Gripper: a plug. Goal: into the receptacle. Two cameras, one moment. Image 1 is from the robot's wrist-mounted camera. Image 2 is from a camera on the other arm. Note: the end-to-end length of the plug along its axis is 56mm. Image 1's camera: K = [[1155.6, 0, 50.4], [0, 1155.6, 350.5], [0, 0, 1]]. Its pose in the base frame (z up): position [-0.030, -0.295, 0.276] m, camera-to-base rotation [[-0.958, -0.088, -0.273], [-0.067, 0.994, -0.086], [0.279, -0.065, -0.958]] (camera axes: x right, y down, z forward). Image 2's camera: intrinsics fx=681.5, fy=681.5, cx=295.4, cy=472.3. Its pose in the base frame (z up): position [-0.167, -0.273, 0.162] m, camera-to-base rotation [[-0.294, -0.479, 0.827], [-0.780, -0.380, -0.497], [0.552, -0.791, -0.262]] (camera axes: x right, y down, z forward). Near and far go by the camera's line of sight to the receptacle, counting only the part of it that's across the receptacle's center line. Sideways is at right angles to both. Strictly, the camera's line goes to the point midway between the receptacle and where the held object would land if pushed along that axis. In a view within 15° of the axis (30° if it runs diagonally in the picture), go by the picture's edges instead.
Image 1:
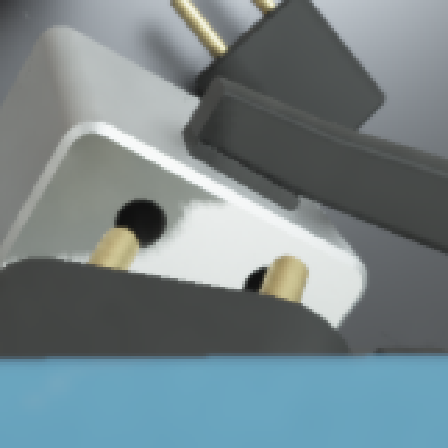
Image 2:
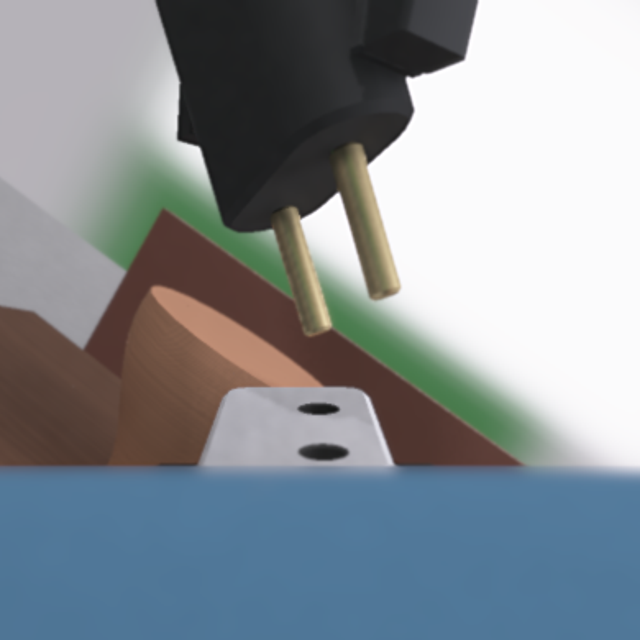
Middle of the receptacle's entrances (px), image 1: (204, 257)
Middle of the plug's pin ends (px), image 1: (203, 256)
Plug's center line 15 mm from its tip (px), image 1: (170, 327)
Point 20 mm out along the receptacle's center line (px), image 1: (238, 329)
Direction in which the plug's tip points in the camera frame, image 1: [0.33, -0.54, 0.77]
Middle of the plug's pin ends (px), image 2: (349, 316)
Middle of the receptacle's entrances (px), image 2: (320, 428)
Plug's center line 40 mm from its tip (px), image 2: (265, 28)
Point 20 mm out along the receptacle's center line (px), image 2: (323, 279)
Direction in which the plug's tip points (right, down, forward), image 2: [0.29, 0.95, 0.08]
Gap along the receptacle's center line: 14.4 mm
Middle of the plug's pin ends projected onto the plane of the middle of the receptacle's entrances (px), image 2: (346, 415)
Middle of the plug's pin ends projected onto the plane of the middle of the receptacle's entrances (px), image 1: (182, 209)
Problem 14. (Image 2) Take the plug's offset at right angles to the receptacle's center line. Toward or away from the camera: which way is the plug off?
Away from the camera
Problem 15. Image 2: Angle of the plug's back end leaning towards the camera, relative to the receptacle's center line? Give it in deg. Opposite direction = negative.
-16
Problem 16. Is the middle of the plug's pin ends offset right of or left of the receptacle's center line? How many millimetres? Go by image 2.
Right, 3.7 mm
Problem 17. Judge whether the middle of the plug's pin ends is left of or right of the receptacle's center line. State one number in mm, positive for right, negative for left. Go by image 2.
+3.7
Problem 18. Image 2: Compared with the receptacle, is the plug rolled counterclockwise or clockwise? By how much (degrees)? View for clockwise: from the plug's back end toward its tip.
Counterclockwise, 29°
